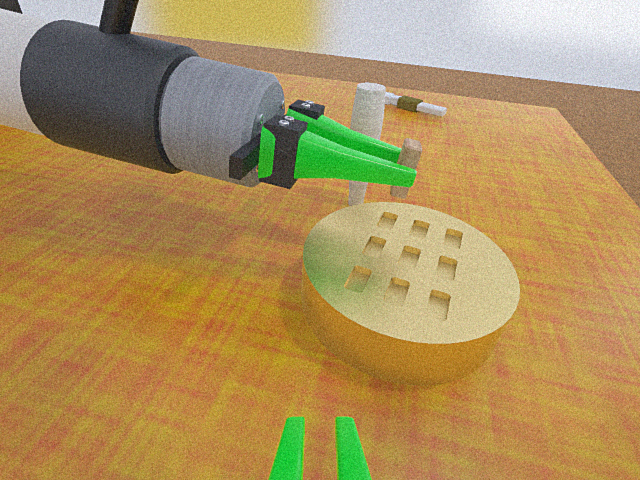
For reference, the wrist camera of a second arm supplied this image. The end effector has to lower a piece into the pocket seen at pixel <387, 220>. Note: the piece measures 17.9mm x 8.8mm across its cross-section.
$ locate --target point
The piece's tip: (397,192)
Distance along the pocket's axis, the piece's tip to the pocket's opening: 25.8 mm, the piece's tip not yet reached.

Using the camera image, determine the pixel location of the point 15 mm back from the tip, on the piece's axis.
(406,165)
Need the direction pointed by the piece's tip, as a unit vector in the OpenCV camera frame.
[-0.19, 0.84, 0.50]
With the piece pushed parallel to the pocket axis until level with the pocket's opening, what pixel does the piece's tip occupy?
(389,231)
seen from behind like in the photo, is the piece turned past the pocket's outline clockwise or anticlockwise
anticlockwise
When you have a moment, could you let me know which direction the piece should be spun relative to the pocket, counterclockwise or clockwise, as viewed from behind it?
Clockwise
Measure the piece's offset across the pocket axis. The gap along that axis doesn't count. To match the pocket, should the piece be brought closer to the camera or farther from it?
Farther
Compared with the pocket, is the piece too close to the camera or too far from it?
Too close
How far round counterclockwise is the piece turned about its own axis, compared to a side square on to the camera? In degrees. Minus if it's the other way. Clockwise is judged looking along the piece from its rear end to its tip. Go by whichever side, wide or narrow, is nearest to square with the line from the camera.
6
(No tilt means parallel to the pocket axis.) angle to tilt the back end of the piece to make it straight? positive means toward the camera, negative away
+8°
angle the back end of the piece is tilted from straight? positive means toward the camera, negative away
-8°
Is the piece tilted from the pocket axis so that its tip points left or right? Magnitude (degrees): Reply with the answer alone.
6° left
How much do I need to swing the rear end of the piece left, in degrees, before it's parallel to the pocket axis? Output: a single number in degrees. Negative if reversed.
6
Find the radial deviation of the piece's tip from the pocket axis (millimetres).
11.2
